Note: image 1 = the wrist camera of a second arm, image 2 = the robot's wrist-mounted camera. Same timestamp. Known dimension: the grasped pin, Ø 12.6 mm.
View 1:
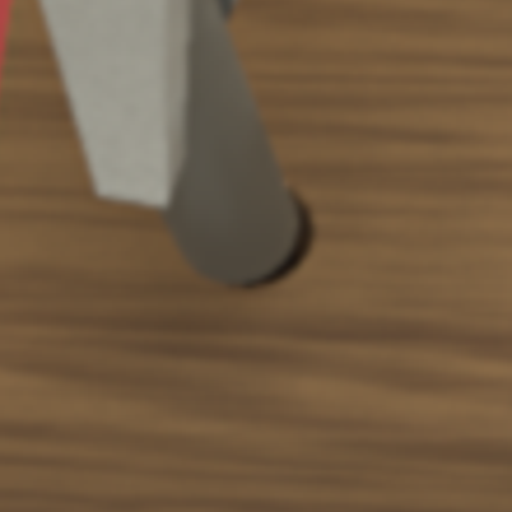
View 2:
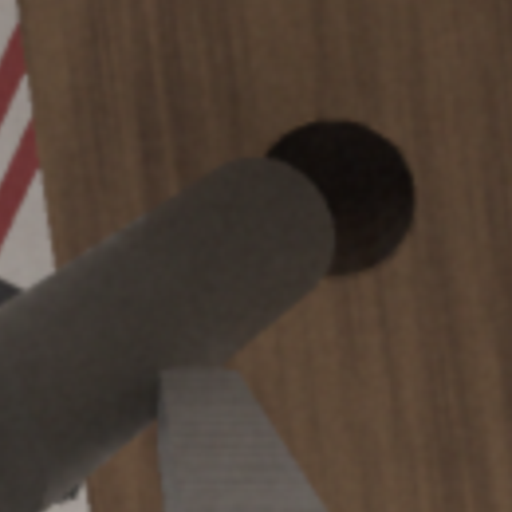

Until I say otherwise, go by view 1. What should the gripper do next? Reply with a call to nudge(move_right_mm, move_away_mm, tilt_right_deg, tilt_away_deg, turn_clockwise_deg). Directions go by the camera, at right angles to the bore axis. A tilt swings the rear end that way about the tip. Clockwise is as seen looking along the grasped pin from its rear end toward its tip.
nudge(1.4, 5.2, 6, 12, 0)
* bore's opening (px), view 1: x=250, y=231
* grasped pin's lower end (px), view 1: x=236, y=225
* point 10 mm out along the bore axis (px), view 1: x=242, y=178
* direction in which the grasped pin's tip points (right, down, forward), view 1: [0.07, 0.21, 0.97]
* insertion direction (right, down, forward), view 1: [0.01, 0.43, 0.90]
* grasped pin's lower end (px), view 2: x=259, y=233
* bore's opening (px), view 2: x=333, y=199
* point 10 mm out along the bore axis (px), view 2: x=326, y=231
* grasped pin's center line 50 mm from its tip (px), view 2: x=16, y=410
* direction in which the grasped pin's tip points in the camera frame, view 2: [0.40, -0.20, 0.90]
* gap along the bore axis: 10 mm
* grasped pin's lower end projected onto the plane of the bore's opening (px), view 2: x=269, y=202
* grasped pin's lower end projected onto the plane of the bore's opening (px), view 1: x=243, y=274
